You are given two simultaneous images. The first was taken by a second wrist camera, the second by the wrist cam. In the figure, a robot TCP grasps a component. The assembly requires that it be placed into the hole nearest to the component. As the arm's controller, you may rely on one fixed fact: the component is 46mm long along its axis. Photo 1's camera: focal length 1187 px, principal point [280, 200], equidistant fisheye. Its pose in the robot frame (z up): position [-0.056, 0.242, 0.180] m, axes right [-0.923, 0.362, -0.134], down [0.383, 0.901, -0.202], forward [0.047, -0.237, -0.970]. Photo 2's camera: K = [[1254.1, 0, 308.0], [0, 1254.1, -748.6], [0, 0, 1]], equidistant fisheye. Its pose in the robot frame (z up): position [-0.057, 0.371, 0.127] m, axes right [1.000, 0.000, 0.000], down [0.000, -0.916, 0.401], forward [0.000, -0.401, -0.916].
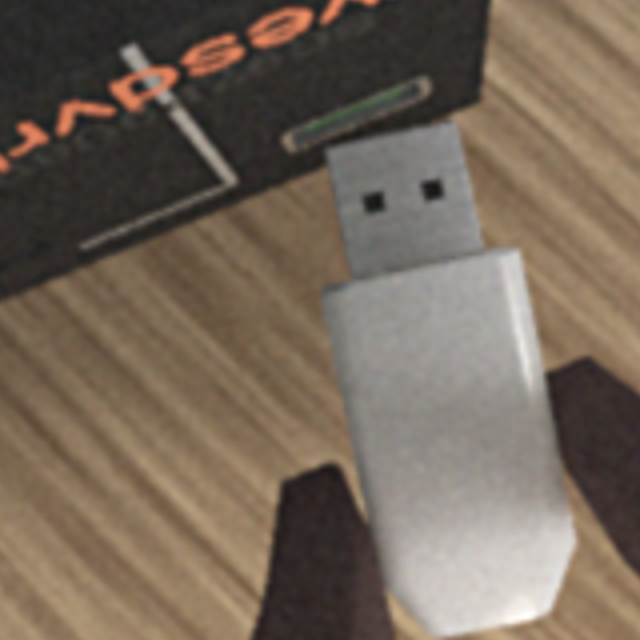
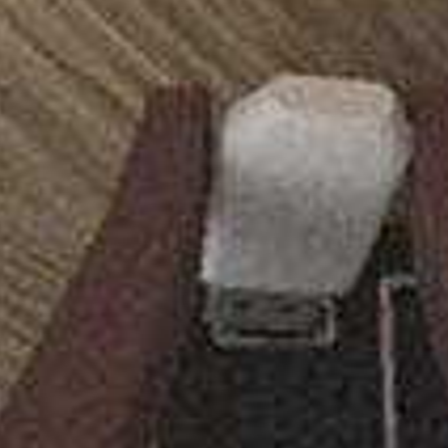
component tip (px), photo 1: [389, 135]
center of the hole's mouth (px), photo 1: [357, 114]
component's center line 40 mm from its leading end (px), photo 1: [477, 561]
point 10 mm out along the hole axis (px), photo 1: [399, 214]
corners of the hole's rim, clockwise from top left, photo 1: [289, 133], [420, 79], [421, 96], [296, 147]
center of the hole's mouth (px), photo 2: [274, 321]
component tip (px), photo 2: [257, 313]
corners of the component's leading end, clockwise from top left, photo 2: [206, 293], [308, 302], [308, 332], [205, 323]
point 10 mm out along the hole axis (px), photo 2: [272, 297]
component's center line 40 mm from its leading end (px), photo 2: [321, 130]
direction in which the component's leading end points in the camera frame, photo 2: [-0.18, 0.96, 0.21]
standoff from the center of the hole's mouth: 3 mm
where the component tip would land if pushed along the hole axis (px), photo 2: [258, 320]
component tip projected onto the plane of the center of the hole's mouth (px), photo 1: [376, 106]
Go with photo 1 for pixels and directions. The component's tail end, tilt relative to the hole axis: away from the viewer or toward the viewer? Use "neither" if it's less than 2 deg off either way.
away
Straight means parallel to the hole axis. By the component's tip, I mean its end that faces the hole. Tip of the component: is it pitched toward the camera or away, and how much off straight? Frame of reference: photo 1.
Toward, 11°
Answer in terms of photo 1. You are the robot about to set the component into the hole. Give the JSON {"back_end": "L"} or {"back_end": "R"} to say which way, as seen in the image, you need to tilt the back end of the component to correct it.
{"back_end": "R"}
